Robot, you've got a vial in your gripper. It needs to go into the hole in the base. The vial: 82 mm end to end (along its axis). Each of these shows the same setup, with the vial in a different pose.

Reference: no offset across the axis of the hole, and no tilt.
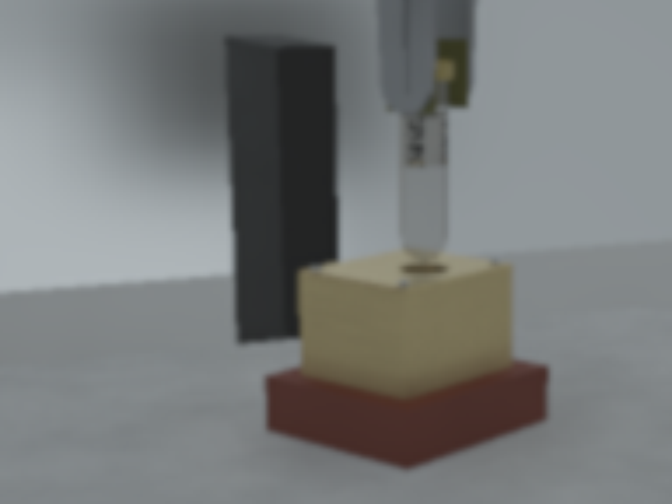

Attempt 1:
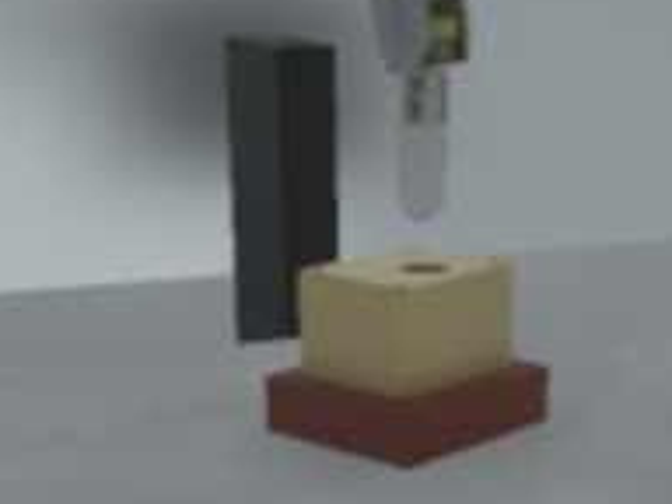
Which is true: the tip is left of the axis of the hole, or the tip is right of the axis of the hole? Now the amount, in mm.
Left, 1.7 mm
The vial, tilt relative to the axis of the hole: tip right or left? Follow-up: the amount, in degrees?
Left, 2°
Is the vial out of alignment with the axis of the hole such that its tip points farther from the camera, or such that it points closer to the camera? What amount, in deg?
Closer, 3°
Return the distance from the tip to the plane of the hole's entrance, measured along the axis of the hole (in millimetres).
20.4 mm

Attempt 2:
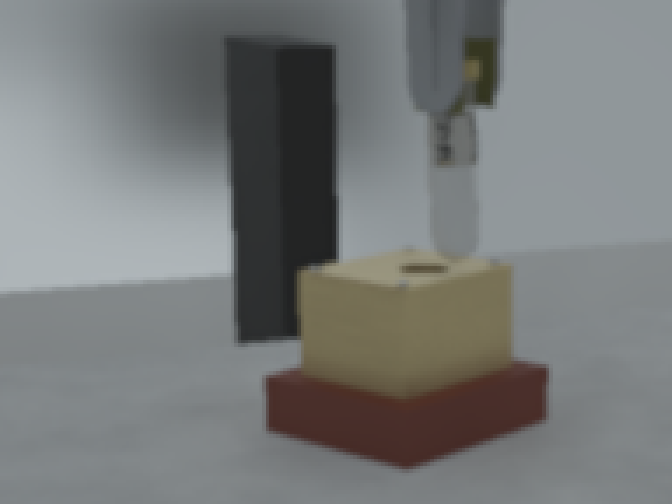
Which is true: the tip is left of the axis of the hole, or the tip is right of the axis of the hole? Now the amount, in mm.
Right, 13.4 mm
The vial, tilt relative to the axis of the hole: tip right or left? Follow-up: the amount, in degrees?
Right, 2°
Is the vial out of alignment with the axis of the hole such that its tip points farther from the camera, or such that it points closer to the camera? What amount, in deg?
0°
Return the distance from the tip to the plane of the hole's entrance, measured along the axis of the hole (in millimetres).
4.0 mm

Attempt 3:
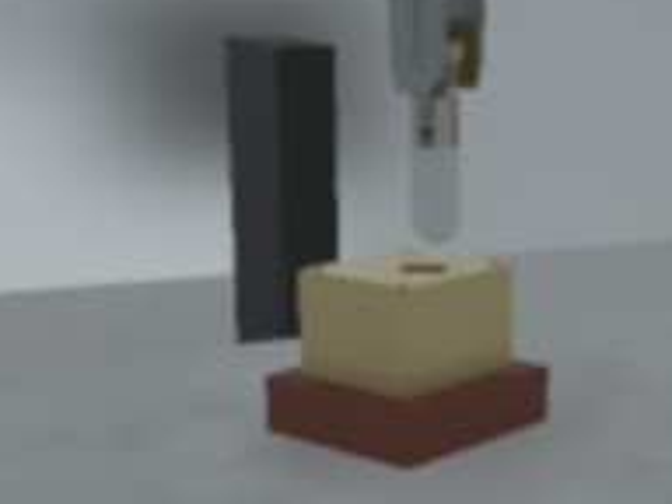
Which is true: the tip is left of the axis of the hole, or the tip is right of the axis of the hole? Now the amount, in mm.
Right, 5.2 mm
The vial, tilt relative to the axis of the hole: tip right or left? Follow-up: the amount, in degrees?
Right, 1°
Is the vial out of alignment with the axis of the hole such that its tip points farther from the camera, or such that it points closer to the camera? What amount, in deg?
Closer, 1°
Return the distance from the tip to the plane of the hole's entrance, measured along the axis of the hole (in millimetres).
11.3 mm

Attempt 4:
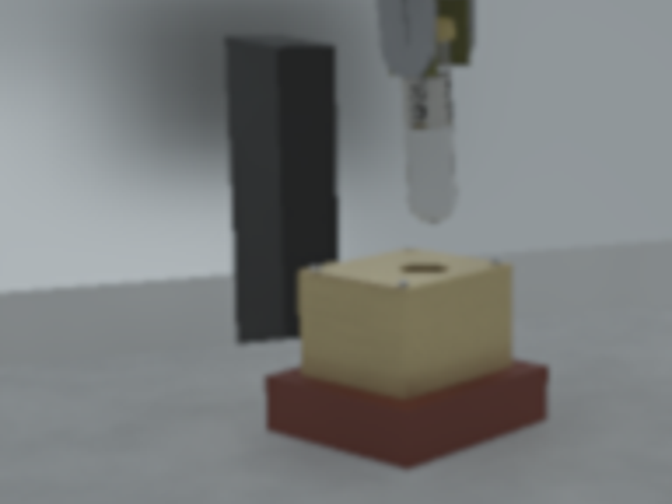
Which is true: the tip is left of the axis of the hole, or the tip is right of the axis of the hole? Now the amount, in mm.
Right, 3.9 mm
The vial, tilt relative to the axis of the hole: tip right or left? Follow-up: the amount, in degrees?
Right, 3°
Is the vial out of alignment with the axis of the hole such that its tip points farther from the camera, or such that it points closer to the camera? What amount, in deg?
Farther, 4°
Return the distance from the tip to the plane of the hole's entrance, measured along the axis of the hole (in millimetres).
20.2 mm

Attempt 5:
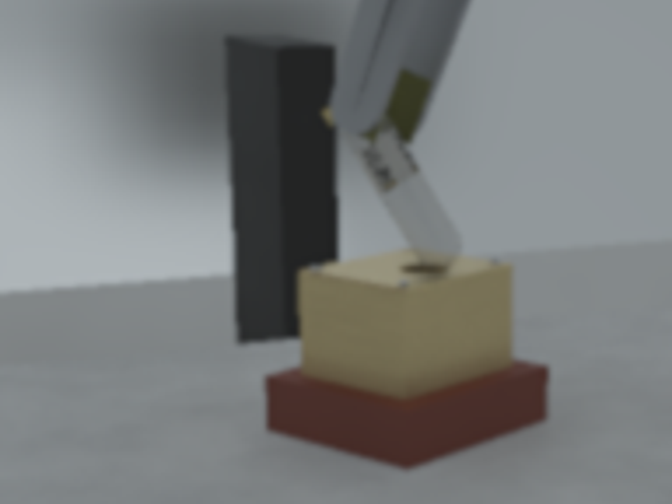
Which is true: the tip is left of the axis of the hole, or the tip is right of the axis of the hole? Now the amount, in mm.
Right, 10.8 mm
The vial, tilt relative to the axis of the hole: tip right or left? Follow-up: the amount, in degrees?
Right, 31°
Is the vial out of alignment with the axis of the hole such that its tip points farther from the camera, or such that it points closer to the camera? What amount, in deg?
Closer, 5°
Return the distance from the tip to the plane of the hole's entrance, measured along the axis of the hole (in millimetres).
1.8 mm

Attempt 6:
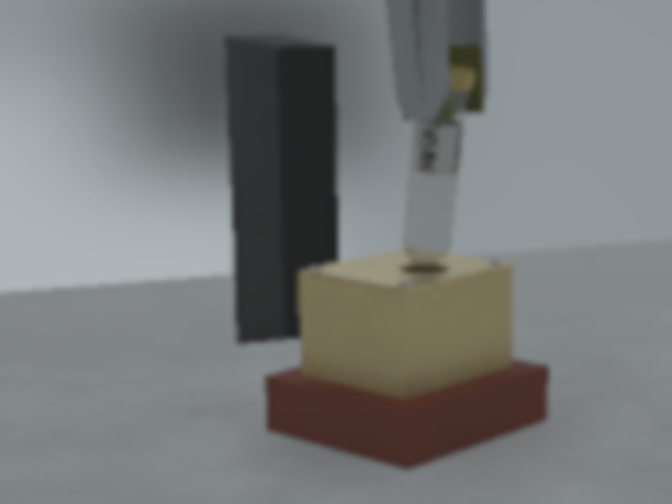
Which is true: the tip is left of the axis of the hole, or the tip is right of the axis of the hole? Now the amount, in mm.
Right, 0.1 mm
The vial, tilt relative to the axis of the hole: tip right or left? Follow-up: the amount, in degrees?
Left, 6°
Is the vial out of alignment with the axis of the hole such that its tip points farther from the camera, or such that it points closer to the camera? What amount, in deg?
Farther, 3°
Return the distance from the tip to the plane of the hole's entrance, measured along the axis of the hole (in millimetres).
1.9 mm

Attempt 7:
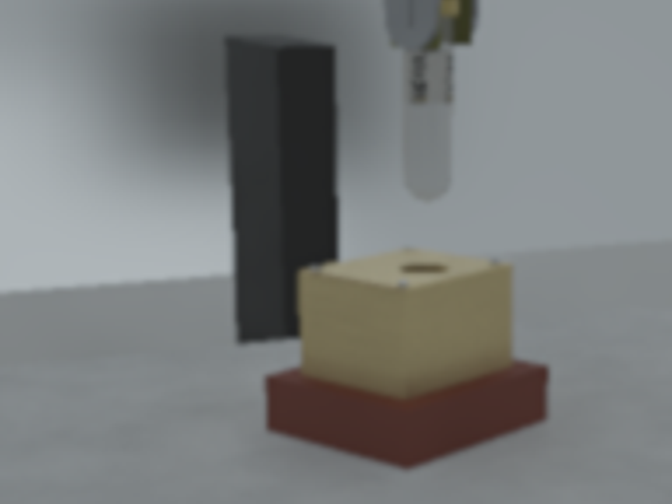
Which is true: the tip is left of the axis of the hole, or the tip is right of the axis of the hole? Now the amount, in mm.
Right, 1.5 mm
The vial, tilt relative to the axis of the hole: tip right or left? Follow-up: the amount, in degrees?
0°
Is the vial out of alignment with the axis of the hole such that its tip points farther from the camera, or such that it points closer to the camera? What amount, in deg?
Closer, 1°
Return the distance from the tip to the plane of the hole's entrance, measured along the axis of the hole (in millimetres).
29.1 mm
